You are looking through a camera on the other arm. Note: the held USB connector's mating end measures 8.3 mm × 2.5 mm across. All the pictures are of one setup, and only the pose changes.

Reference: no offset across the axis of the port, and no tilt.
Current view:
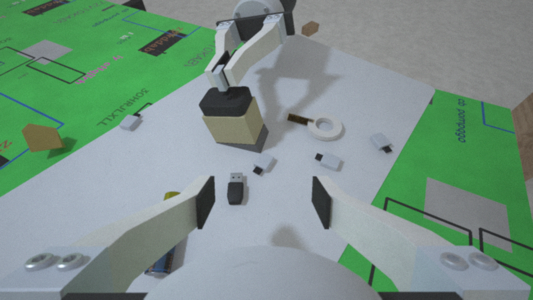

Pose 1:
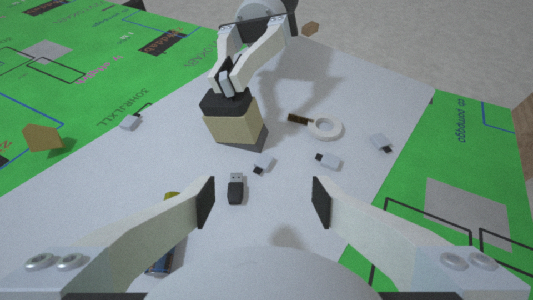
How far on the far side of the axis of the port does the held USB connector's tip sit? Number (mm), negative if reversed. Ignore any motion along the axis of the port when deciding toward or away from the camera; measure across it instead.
-4.8
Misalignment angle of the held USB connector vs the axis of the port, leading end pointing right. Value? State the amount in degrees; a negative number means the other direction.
3

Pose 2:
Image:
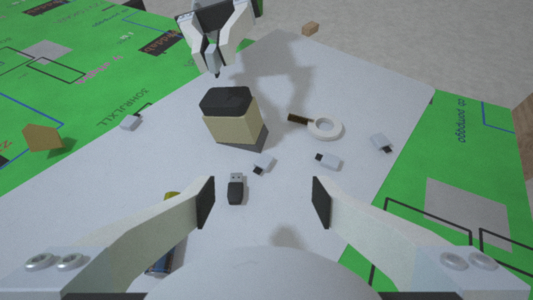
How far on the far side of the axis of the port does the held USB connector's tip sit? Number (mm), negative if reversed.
-3.1
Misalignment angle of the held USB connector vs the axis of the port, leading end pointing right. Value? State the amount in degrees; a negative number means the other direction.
-8

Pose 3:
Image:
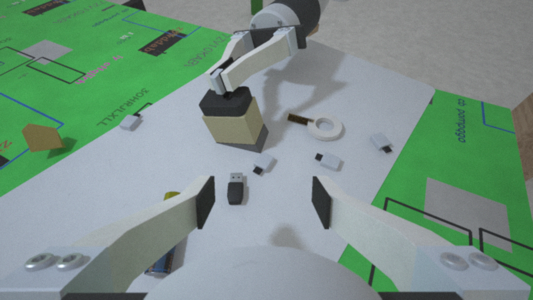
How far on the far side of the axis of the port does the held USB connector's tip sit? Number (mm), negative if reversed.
3.9
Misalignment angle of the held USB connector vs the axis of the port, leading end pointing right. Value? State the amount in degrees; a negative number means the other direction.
1

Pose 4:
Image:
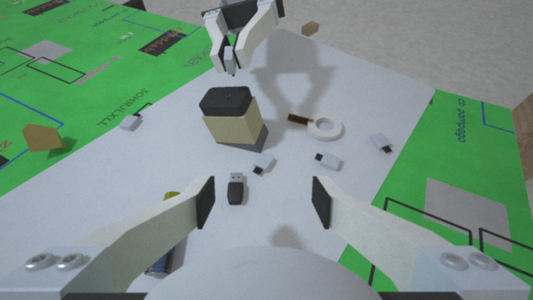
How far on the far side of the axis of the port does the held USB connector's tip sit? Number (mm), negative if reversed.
3.4
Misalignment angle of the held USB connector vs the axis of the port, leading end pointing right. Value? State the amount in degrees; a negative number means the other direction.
-4

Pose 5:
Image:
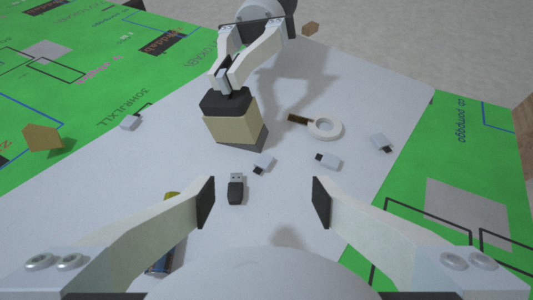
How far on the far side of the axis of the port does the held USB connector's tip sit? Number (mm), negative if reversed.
0.8
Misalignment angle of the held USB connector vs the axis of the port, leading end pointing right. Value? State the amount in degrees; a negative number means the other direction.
1

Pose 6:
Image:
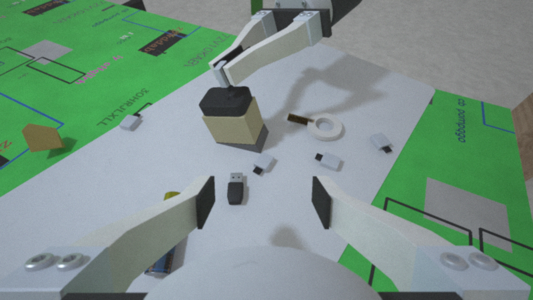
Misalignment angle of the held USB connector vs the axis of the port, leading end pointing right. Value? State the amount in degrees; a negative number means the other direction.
3
